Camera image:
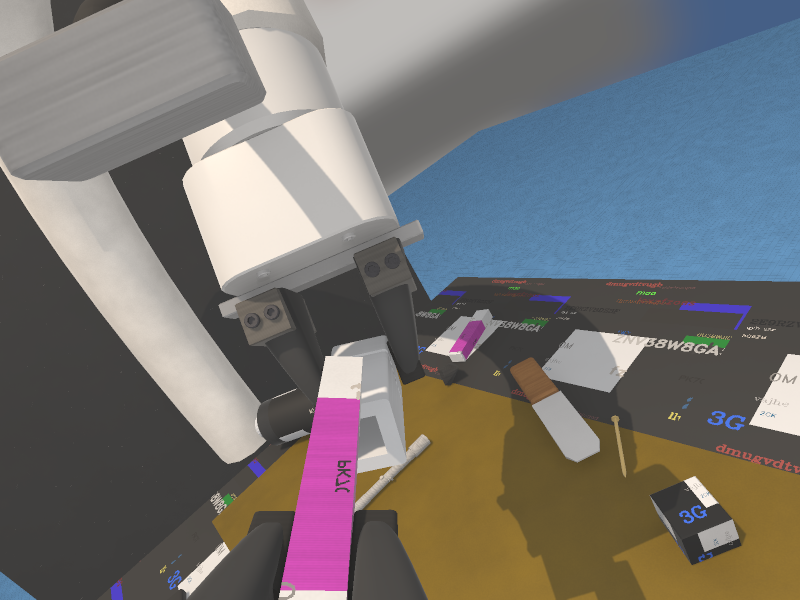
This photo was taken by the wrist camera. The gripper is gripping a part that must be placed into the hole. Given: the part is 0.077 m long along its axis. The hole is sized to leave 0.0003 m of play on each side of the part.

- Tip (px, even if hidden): (344, 376)
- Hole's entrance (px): (364, 438)
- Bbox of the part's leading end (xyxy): [328, 356, 360, 396]
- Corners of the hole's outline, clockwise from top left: (340, 423), (375, 415), (387, 453), (354, 460)
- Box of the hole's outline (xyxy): [340, 415, 387, 460]
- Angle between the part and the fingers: 6 degrees
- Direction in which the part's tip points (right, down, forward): [-0.03, -0.45, 0.89]
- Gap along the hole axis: 0.4 mm
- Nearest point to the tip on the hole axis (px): (364, 439)
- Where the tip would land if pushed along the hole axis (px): (344, 376)
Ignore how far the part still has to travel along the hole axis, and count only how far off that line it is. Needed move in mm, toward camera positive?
-24.4 mm
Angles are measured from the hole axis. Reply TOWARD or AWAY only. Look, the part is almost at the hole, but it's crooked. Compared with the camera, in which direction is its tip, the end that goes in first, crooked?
TOWARD
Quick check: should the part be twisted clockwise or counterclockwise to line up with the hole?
counterclockwise
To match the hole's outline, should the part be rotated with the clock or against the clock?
against
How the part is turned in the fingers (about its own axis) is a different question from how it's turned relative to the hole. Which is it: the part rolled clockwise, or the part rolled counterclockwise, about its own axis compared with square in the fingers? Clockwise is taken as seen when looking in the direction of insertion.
Clockwise
